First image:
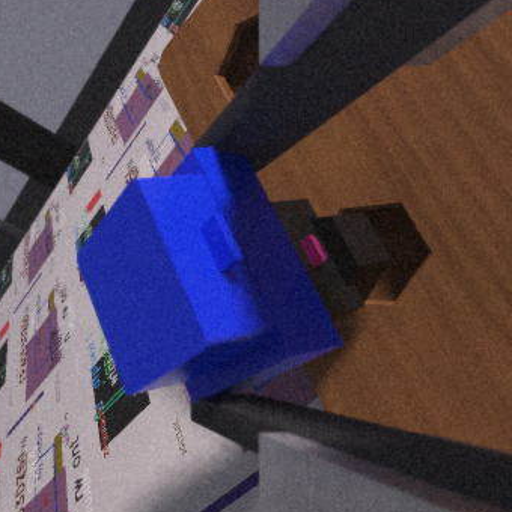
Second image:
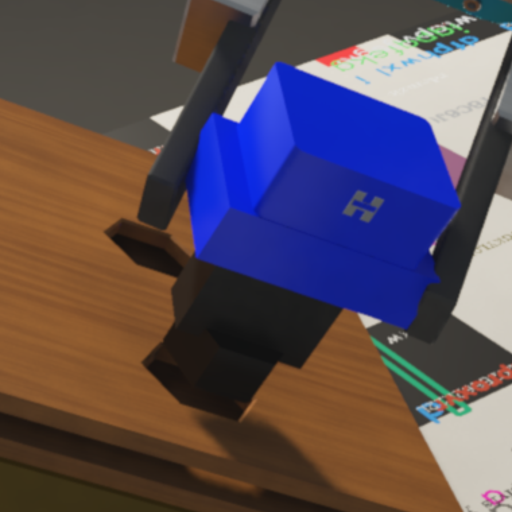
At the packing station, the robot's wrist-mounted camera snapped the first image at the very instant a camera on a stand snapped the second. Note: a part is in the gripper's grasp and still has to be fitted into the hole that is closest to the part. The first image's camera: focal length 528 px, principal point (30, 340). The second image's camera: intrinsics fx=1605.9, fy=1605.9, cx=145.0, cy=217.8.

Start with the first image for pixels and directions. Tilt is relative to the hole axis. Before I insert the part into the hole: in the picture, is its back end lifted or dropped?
Dropped
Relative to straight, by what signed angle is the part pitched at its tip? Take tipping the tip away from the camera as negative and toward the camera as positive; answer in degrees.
+9.7°
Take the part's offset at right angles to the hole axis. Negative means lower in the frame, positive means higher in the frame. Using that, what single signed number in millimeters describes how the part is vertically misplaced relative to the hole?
-1.1 mm
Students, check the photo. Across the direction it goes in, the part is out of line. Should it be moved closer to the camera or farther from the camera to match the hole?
Closer
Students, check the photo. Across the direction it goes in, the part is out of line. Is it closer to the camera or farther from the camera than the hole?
Farther
